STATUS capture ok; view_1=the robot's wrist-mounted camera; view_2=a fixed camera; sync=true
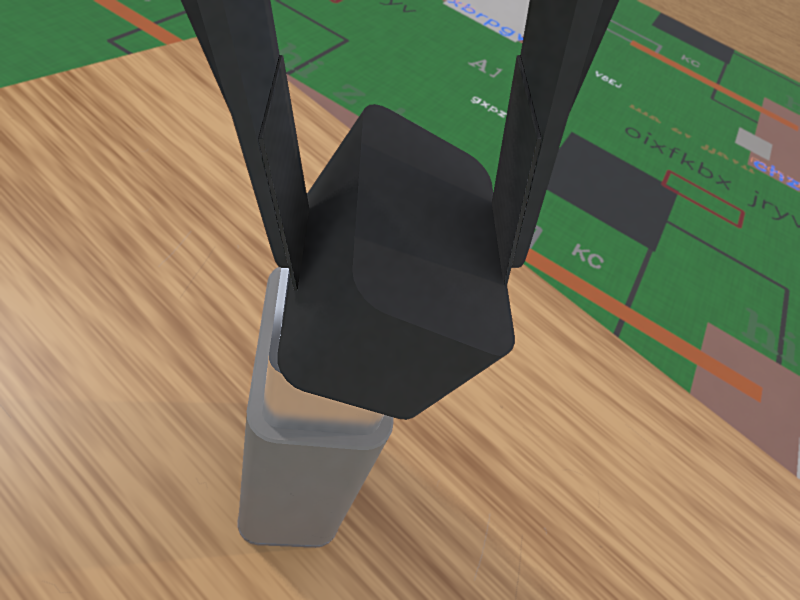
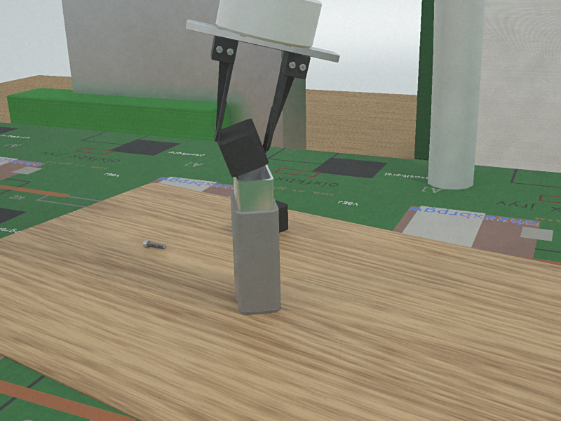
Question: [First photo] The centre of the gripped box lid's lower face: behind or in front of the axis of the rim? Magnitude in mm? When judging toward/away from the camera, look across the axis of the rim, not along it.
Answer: 6 mm in front
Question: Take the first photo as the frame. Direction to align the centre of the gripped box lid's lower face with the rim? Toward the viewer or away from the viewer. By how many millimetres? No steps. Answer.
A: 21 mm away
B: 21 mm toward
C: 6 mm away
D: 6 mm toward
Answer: C
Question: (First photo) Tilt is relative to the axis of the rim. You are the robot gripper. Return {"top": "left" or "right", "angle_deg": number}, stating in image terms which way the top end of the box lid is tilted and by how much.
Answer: {"top": "right", "angle_deg": 19}
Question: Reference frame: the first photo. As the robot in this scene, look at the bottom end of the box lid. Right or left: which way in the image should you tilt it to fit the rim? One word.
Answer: right
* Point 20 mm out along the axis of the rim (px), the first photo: (359, 226)
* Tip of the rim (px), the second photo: (252, 172)
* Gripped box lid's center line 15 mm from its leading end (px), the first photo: (397, 257)
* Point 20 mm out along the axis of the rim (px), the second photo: (251, 147)
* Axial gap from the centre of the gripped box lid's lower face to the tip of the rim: 6 mm
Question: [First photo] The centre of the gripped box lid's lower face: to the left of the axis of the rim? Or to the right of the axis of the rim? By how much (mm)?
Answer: 4 mm right
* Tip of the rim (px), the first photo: (342, 288)
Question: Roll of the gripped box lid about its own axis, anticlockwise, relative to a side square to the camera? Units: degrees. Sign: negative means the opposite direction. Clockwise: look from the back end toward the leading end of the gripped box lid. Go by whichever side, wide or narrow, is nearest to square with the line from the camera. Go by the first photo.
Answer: 31
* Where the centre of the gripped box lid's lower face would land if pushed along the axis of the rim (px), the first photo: (353, 315)
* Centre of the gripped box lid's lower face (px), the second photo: (248, 162)
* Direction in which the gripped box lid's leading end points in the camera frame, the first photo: [-0.54, 0.52, 0.66]
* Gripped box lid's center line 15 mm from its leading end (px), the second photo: (241, 145)
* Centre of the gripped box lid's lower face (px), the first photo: (358, 298)
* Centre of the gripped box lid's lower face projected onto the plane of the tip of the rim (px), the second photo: (248, 170)
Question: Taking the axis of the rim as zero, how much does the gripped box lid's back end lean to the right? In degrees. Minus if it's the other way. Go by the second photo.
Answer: -19
